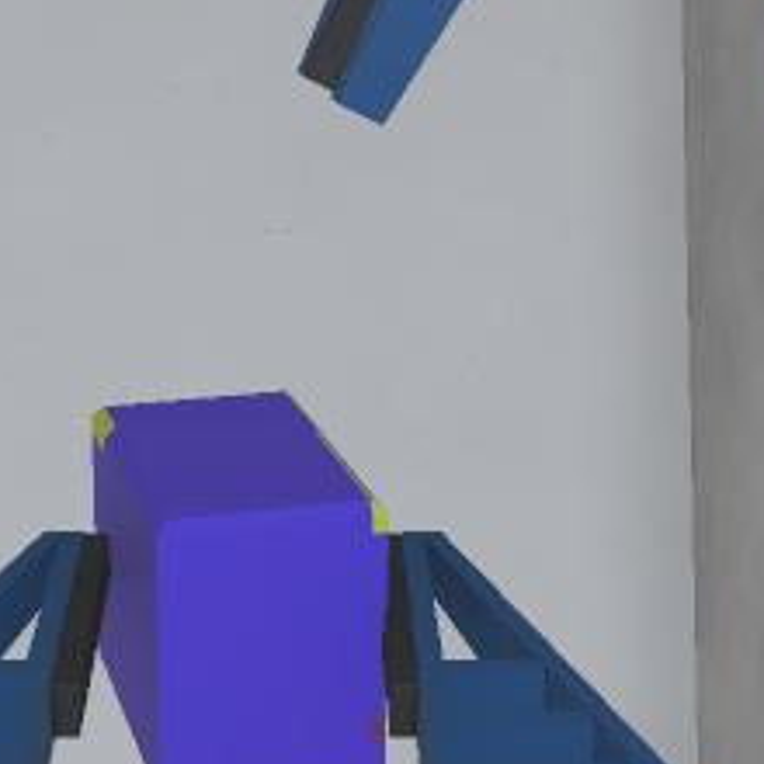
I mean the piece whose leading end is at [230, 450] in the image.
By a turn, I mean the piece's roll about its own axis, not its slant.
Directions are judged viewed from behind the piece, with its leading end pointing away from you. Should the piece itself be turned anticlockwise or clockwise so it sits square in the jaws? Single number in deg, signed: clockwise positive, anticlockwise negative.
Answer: -15
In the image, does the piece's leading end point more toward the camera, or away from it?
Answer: Toward
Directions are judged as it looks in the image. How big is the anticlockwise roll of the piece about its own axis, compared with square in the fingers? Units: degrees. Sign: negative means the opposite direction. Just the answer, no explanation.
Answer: 15
